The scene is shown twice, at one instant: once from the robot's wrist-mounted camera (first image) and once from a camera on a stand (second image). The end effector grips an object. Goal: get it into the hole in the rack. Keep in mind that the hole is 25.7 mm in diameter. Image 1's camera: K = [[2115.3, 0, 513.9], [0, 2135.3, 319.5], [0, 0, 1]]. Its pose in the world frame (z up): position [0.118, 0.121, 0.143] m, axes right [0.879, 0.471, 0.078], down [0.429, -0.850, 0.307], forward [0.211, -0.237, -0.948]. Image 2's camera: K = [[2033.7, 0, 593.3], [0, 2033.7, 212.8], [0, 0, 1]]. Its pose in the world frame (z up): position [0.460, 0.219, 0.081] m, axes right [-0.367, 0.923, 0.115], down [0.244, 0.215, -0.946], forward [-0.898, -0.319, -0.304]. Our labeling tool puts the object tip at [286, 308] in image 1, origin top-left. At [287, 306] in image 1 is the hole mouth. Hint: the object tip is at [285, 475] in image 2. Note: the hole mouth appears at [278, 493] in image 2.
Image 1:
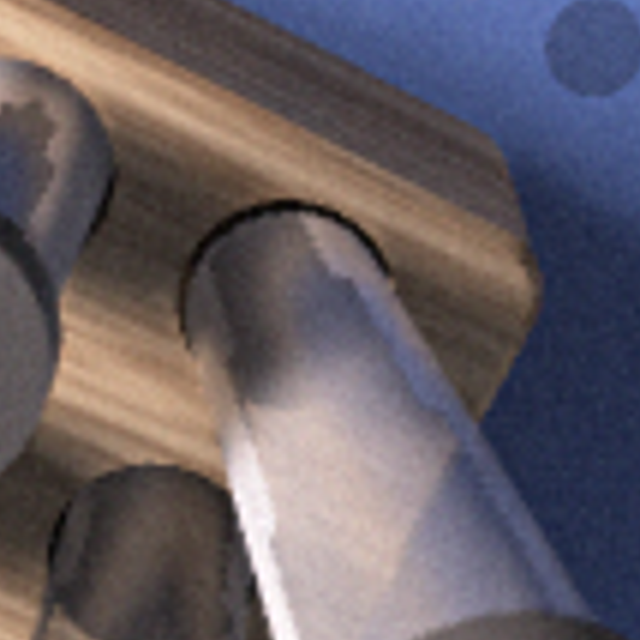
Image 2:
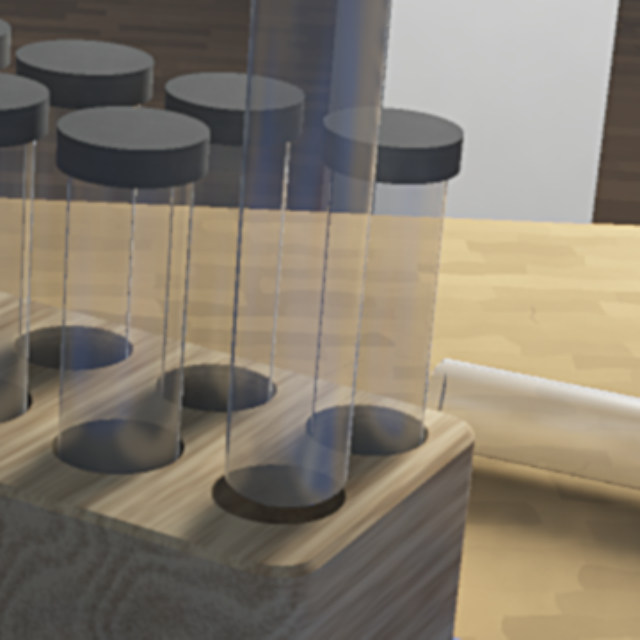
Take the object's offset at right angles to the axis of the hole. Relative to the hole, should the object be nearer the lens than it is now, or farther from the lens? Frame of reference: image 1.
Farther
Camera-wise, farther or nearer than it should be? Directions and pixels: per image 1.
Nearer
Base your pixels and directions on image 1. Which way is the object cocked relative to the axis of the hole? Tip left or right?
Left
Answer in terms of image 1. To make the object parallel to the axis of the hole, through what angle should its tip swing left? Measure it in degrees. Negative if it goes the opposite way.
-9
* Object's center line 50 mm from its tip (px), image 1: [356, 468]
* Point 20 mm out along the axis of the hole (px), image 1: [283, 362]
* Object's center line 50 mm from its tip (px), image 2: [302, 245]
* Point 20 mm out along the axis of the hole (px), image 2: [286, 397]
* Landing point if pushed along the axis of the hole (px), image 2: [284, 493]
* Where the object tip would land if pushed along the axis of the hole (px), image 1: [286, 298]
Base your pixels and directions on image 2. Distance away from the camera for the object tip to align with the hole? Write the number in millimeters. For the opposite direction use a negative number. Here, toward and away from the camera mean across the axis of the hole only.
0
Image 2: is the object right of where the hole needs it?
yes
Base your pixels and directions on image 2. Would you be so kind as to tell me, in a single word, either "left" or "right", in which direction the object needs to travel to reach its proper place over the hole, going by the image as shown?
left
